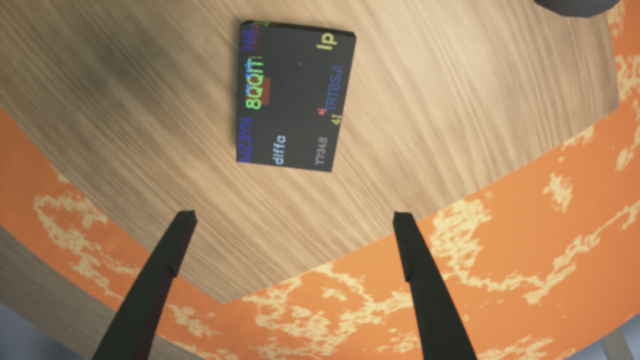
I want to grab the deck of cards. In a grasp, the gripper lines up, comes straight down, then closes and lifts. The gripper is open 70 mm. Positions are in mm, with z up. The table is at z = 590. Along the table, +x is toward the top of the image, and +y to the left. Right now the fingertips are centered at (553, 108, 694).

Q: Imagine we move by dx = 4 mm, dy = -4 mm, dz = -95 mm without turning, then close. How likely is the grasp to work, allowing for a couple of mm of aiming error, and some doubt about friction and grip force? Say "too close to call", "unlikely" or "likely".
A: unlikely

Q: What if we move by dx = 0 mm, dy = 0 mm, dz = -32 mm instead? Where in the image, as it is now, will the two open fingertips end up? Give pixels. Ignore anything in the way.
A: (217, 165) and (380, 165)

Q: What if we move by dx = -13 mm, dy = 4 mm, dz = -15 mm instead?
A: (204, 214) and (373, 216)

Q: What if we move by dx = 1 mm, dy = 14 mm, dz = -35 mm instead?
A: (190, 160) and (348, 159)

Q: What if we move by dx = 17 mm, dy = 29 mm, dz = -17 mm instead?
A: (135, 151) and (311, 148)

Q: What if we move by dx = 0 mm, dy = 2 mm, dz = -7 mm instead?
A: (196, 203) and (384, 204)

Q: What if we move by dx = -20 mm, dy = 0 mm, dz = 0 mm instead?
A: (208, 253) and (385, 255)

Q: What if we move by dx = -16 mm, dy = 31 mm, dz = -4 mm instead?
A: (143, 235) and (305, 241)

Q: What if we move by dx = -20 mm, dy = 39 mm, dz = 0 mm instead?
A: (128, 246) and (286, 255)
